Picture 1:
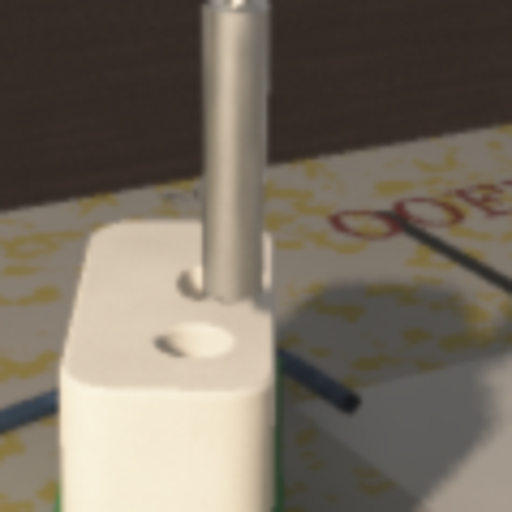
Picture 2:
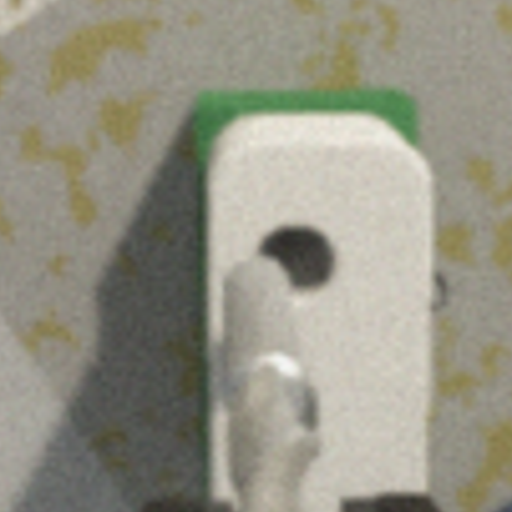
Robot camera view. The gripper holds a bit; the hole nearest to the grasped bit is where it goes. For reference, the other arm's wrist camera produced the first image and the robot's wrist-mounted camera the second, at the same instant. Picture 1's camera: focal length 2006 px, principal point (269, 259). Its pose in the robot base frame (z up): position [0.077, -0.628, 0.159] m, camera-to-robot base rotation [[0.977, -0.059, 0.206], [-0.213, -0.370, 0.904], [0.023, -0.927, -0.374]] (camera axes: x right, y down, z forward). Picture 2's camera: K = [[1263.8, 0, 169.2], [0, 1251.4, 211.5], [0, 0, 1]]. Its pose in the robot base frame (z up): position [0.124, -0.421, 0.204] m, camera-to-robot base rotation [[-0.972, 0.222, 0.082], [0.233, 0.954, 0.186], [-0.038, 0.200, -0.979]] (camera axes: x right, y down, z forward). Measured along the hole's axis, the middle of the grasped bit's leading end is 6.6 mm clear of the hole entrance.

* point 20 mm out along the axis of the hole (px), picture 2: (305, 306)
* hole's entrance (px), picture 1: (193, 341)
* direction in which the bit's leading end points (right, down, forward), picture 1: [-0.02, 0.93, 0.37]
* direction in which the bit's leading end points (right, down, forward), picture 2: [0.04, -0.20, 0.98]
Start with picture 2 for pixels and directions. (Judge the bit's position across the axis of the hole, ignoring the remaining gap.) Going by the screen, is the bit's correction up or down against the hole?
The correction is up on the screen.
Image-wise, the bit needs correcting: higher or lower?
Higher
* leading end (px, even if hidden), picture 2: (256, 287)
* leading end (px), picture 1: (232, 294)
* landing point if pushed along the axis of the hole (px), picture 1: (231, 338)
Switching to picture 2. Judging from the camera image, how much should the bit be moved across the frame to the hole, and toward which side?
5.2 mm toward the right
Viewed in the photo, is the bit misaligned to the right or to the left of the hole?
Left
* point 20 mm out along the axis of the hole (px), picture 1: (195, 205)
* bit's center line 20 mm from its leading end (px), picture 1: (234, 156)
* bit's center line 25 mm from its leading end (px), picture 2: (262, 348)
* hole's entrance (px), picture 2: (294, 264)
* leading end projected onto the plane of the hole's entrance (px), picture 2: (254, 274)
